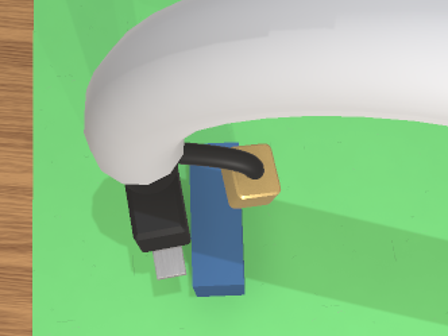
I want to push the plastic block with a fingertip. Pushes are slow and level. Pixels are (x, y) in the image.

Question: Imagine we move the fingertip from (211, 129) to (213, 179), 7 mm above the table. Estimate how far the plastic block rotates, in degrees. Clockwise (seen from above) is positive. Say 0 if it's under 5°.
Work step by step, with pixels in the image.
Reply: In the image, it goes mostly down.
The center of mass is at (217, 220). Projected to the push's height, it's at (218, 225).
The push's line passes through the center of mass.
Pushing down, through the center of mass, slides it with almost no turn.
Answer: 0
